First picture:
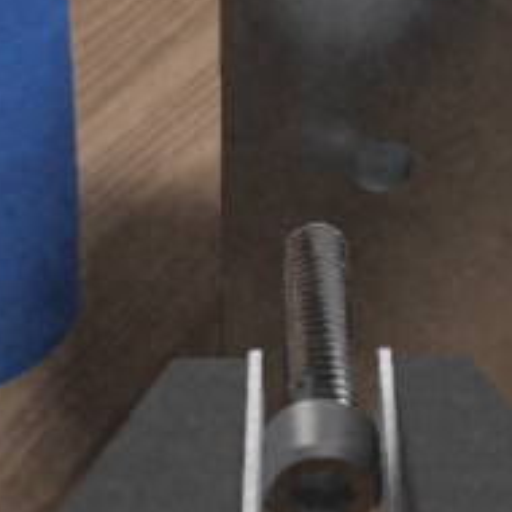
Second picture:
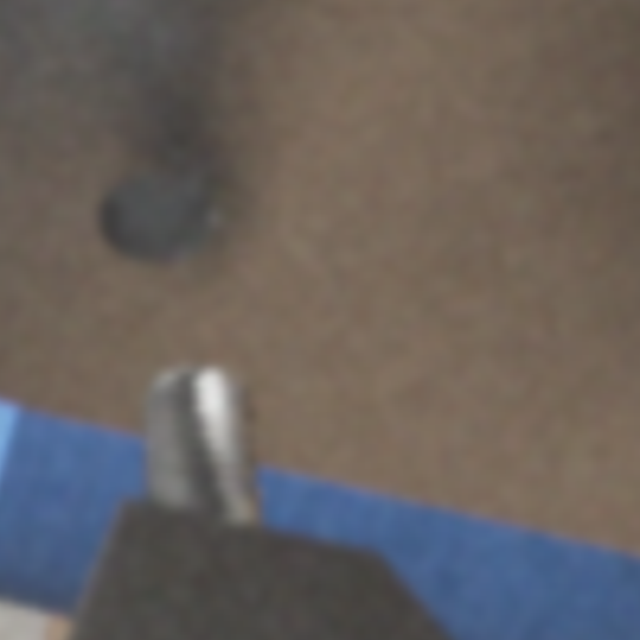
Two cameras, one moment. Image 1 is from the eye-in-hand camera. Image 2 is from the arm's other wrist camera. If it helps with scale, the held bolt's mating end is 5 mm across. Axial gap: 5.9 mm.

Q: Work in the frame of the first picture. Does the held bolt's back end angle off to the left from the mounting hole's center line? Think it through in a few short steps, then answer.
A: Tip at x=316, y=246
20 mm back along its center line: x=321, y=459
If it were straight, that would be at x=298, y=461
The difference has a component of 23.1 px to the right
At about 15.53 px/mm, that's 23.1 / 15.53 = 1.5 mm
Its back end leans asin(1.5 / 20) = 4° that way, so its tip points to the left
Final answer: no

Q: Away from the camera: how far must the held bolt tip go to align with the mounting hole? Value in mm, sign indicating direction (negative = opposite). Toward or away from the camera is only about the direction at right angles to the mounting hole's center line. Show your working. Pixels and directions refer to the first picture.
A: The first picture: tip at x=316, y=246, mounting hole at x=380, y=165
The second picture: tip at x=199, y=407, mounting hole at x=155, y=219
Let g be the gap along the axis, d the offset away from the first picture's camera, and s the offset to the right in the first picture
s ≈ -4.9 mm
In the first picture it looks 6.4 mm out along the axis: 0.61 g + 0.79 d + 0.03 s = 6.4
In the second picture it looks 2.0 mm across the axis (right is positive): 0.95 d + 0.31 s = 2.0
Solving: g = 5.9 mm, d = 3.7 mm
Final answer: -3.7

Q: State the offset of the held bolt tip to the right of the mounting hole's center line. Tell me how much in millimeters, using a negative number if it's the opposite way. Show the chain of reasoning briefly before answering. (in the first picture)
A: Tip at x=316, y=246, mounting hole at x=380, y=165
Gap along the axis ≈ 5.9 mm
Pushed straight in, it lands at x=320, y=197
Its miss has a component of 58.8 px to the left
Scale that way ≈ 12.07 px/mm
Offset = 58.8 / 12.07 = 4.9 mm
Final answer: -4.9
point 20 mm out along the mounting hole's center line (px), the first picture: x=377, y=352
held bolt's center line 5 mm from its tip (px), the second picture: x=202, y=485
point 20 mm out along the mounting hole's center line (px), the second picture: x=153, y=565
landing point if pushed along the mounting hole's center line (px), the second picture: x=197, y=315

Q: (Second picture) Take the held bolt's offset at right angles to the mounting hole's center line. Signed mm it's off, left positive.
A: -1.9 mm

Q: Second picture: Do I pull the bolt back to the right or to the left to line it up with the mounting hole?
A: left
